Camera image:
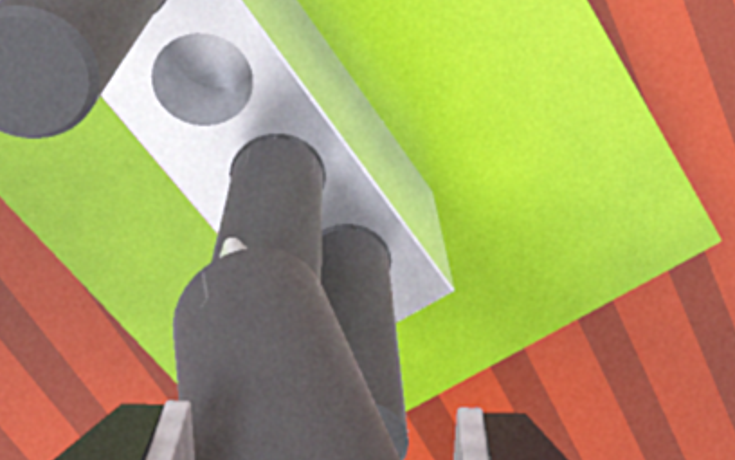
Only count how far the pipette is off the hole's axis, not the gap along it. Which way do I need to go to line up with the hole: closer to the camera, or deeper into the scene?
Closer to the camera.

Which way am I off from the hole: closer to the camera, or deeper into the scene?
Deeper into the scene.

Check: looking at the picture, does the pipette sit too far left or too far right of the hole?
Too far right

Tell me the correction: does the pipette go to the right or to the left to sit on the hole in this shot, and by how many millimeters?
To the left, 11.0 millimeters

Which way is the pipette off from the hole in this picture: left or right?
right

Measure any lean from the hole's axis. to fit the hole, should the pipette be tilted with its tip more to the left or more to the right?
right

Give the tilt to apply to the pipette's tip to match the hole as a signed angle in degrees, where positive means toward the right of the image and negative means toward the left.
+10°

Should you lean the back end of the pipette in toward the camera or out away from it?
away

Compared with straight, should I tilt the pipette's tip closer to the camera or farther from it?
Closer to the camera.

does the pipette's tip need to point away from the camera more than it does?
no
